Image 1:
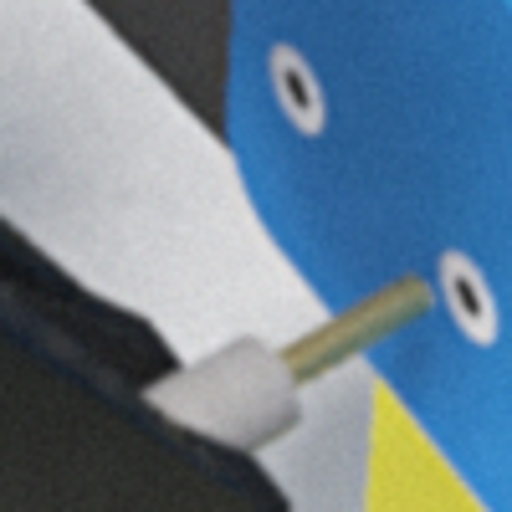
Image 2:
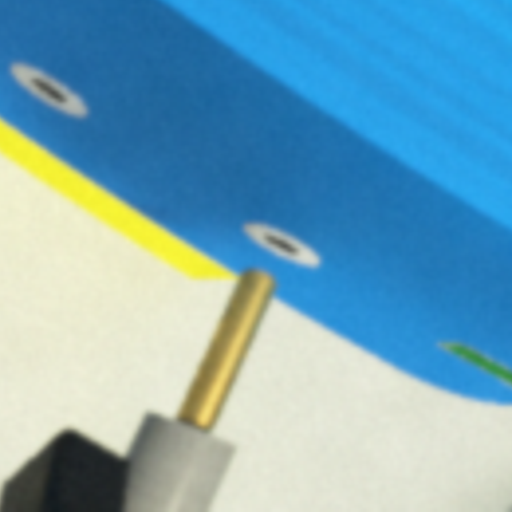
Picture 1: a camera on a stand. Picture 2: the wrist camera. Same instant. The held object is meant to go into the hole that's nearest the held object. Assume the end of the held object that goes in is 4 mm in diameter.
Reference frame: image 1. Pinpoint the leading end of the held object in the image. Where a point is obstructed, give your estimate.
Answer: [422, 290]

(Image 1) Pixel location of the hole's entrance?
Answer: [468, 297]

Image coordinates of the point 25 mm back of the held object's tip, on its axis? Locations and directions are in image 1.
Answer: [206, 418]

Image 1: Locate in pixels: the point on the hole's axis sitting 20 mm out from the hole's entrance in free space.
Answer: [284, 383]

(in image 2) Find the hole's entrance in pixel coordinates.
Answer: [281, 244]

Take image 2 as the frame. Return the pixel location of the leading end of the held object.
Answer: [261, 273]

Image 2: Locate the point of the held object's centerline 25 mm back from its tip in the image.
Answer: [163, 490]

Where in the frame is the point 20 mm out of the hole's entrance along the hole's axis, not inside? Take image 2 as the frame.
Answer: [188, 404]

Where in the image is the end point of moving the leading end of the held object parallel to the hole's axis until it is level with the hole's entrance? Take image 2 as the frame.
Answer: [281, 237]

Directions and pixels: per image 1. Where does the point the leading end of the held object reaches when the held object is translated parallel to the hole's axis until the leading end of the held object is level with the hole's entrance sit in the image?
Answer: [462, 271]

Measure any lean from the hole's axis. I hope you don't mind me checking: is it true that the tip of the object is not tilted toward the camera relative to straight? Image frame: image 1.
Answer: Yes

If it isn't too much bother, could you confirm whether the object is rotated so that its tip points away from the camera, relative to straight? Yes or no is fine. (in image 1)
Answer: Yes

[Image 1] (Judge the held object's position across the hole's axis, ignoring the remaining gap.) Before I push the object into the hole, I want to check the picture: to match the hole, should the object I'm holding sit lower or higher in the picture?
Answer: lower

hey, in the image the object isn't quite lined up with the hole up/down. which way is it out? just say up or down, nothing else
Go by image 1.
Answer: up

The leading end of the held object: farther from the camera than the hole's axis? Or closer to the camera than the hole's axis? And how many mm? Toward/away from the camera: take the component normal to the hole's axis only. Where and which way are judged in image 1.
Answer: Closer, 1.3 mm

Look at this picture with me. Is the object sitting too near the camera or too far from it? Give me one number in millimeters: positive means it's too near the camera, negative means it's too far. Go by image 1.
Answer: +1.3 mm

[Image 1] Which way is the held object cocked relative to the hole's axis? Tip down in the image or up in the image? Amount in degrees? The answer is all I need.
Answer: Up, 5°
